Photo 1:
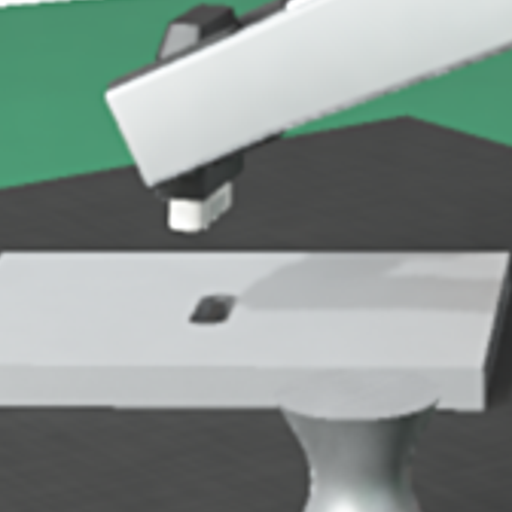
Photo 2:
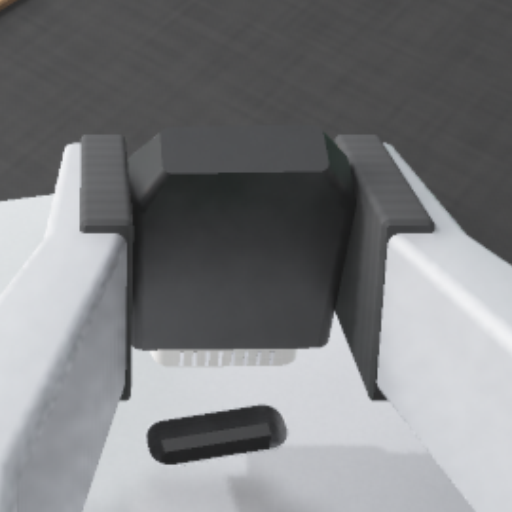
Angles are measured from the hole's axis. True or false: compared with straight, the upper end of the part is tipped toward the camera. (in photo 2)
True

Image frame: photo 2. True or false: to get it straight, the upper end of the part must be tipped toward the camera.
False

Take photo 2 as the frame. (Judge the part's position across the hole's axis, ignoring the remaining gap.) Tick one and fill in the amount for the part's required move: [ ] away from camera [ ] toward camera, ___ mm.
Toward camera, 1.9 mm

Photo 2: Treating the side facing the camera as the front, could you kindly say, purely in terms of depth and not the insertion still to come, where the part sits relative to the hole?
Behind it

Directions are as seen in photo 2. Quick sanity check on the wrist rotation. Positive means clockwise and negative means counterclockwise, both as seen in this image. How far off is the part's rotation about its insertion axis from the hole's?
10°

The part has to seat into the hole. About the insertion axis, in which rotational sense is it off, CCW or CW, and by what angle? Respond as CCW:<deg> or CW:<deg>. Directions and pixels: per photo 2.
CW:10
